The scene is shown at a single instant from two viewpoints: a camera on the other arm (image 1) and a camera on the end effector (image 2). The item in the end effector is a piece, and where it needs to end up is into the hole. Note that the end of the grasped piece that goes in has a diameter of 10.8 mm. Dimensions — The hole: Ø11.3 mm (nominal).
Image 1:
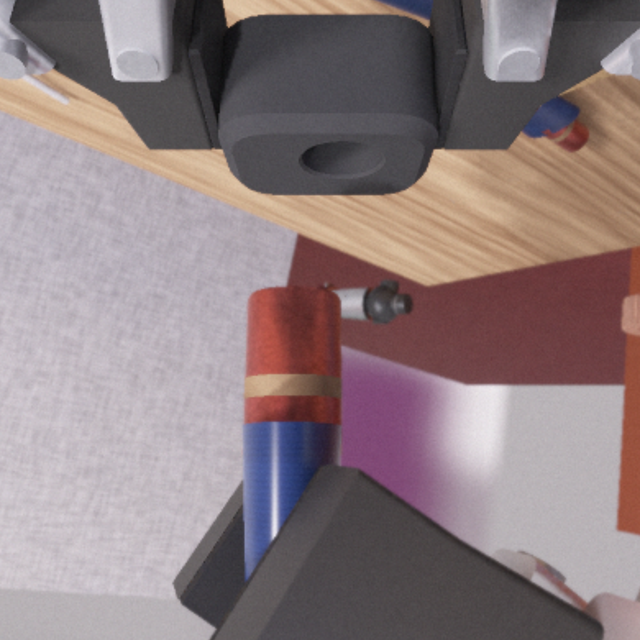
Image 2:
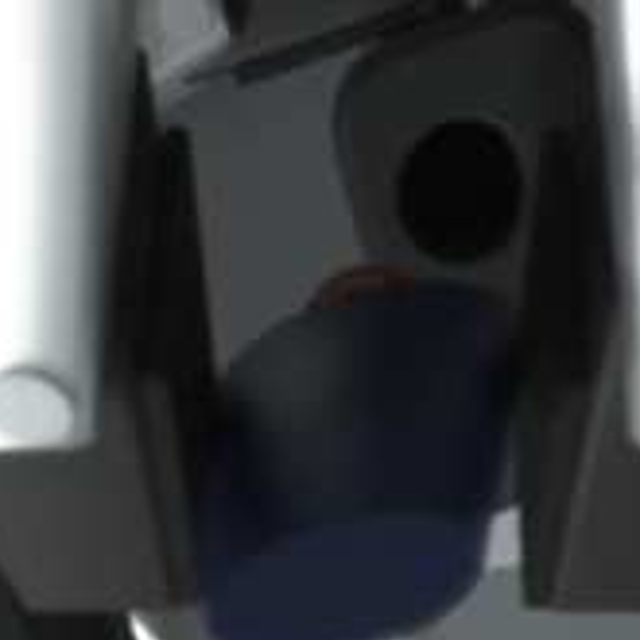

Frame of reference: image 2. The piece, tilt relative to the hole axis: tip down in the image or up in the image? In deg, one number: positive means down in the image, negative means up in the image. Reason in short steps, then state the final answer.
Tip at [368, 338]
50 mm back along its center line: [350, 516]
If it were straight, that would be at [363, 514]
The difference has a component of 2.2 px down in the image
At about 20.74 px/mm, that's 2.2 / 20.74 = 0.1 mm
Its rear end leans asin(0.1 / 50) = 0° that way
=> 0
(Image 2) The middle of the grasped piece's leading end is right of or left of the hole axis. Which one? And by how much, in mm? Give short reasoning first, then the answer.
Tip at [368, 338], hole at [463, 191]
Gap along the axis ≈ 21.9 mm
Pushed straight in, it lands at [370, 297]
Its miss has a component of 91.4 px left
Scale that way ≈ 11.4 px/mm
Offset = 91.4 / 11.4 = 8.0 mm
=> Left, 8.0 mm
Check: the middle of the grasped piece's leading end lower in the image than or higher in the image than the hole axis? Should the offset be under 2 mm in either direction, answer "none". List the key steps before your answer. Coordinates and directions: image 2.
Tip at [368, 338], hole at [463, 191]
Gap along the axis ≈ 21.9 mm
Pushed straight in, it lands at [370, 297]
Its miss has a component of 106.0 px down in the image
Scale that way ≈ 12.38 px/mm
Offset = 106.0 / 12.38 = 8.6 mm
=> Lower
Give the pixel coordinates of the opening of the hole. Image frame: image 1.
[342, 161]
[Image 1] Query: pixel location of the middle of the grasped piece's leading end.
[294, 297]
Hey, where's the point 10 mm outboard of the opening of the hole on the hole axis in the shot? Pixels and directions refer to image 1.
[342, 229]
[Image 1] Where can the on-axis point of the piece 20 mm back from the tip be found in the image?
[292, 478]
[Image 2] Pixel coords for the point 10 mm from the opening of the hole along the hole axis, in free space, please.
[469, 201]
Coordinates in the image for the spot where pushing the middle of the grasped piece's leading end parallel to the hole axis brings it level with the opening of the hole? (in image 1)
[296, 126]
